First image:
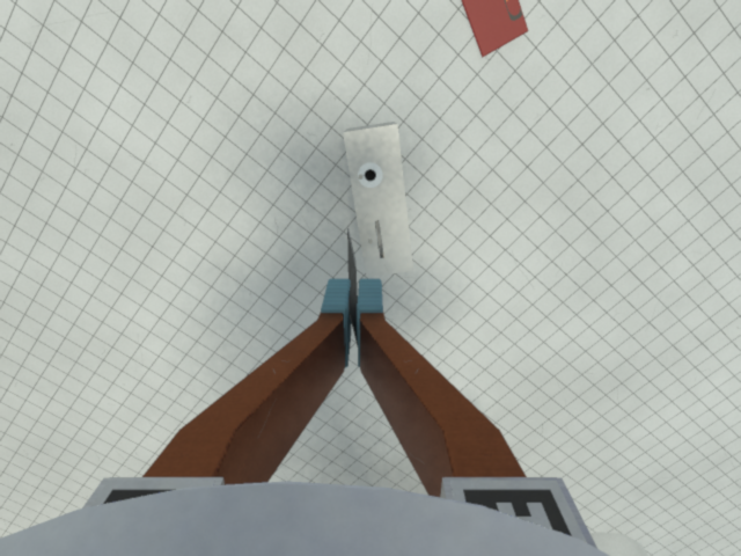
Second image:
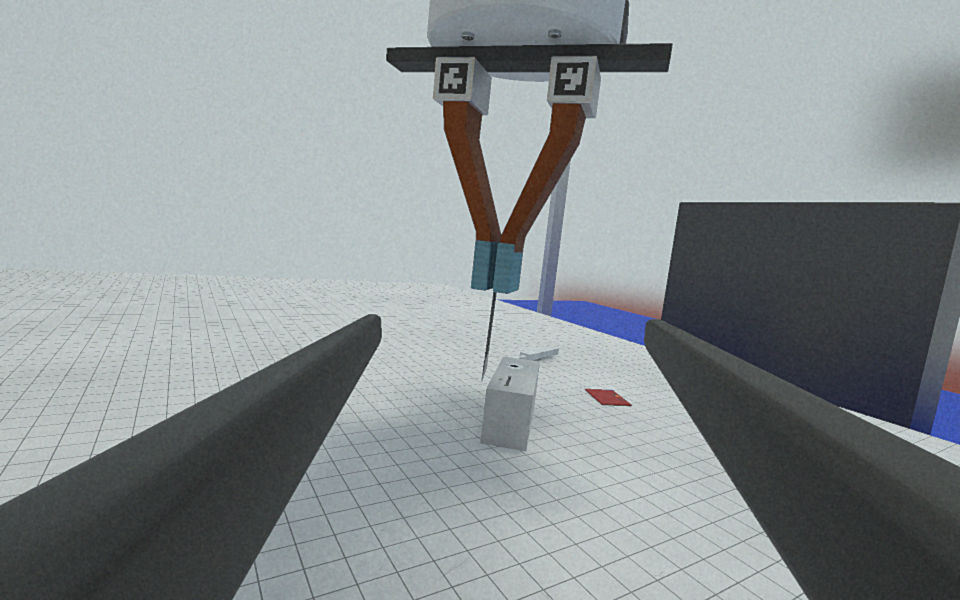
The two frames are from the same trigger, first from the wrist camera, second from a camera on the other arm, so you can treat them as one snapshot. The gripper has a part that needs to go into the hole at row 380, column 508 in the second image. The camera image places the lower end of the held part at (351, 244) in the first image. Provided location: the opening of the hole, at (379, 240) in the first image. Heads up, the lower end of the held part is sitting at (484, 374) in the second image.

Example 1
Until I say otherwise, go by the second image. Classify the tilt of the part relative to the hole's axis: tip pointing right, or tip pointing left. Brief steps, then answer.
Tip at (484, 374)
30 mm back along its center line: (492, 314)
If it were straight, that would be at (490, 312)
The difference has a component of 1.7 px right
At about 2.18 px/mm, that's 1.7 / 2.18 = 0.8 mm
Its back end leans asin(0.8 / 30) = 2° that way, so its tip points left
Final answer: left
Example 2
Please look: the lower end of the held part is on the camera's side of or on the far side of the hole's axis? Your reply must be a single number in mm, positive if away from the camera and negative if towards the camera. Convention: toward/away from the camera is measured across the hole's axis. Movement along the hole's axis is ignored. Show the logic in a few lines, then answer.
The second image: tip at (484, 374), hole at (508, 380)
The first image: tip at (351, 244), hole at (379, 240)
Let g be the gap along the axis, d the offset away from the second image's camera, and s the offset to the right in the second image
s ≈ -11.6 mm
In the second image it looks 1.4 mm out along the axis: 0.96 g + 0.29 d + 0.01 s = 1.4
In the first image it looks 1.4 mm out along the axis: 0.3 g - 0.93 d - 0.18 s = 1.4
Solving: g = 1.2 mm, d = 1.1 mm
Final answer: 1.1
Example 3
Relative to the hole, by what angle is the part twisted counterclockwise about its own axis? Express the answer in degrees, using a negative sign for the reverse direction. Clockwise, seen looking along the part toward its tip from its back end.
2
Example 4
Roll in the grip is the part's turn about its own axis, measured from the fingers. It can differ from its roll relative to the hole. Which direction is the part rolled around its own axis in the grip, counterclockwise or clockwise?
counterclockwise
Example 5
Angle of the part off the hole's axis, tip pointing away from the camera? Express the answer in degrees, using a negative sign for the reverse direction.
8
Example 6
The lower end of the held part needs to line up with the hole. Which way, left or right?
right
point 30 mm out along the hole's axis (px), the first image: (380, 266)
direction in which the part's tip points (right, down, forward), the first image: [-0.06, -0.51, 0.86]
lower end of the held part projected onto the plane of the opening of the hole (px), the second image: (483, 377)
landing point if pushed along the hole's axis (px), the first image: (351, 244)
